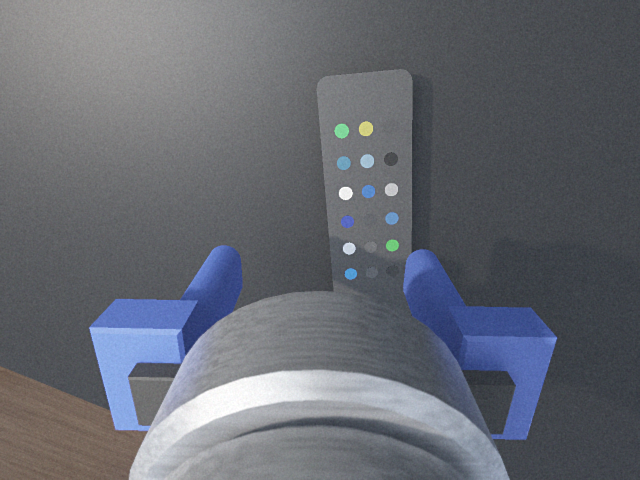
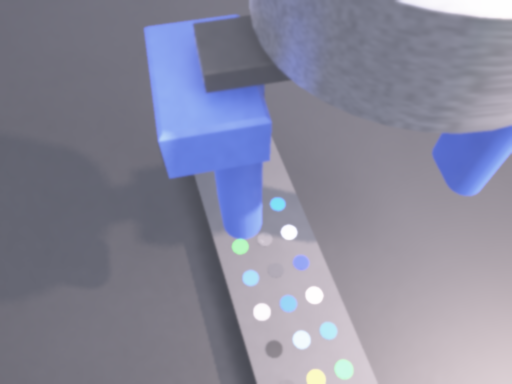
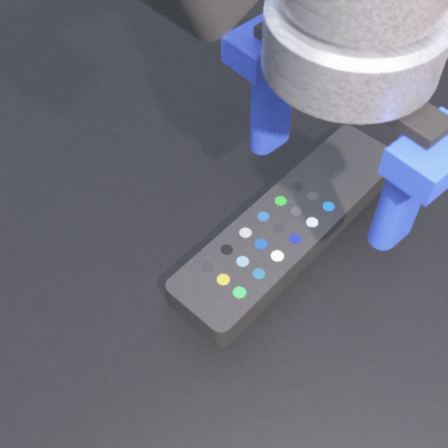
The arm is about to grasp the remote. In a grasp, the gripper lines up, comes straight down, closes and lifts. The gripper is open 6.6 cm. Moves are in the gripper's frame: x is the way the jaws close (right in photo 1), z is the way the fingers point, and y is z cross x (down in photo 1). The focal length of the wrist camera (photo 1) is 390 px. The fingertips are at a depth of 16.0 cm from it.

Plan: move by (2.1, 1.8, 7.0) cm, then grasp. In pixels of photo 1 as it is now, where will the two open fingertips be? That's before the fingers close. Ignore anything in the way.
(303, 244) and (414, 246)

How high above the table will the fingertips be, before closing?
0.6 cm

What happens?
It's held firmly, and lifts cleanly.

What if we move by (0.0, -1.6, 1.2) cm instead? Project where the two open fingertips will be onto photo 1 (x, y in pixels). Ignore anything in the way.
(245, 224) and (402, 227)

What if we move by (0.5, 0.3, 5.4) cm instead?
(272, 228) and (395, 231)

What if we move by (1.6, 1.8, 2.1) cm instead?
(286, 283) and (424, 286)

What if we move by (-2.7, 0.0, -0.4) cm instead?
(174, 273) and (338, 276)

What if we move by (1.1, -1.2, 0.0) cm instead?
(267, 244) and (433, 247)

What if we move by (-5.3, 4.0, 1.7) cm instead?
(147, 324) and (281, 327)

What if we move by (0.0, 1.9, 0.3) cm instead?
(246, 306) and (398, 309)

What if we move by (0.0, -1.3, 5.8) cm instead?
(262, 197) and (386, 199)
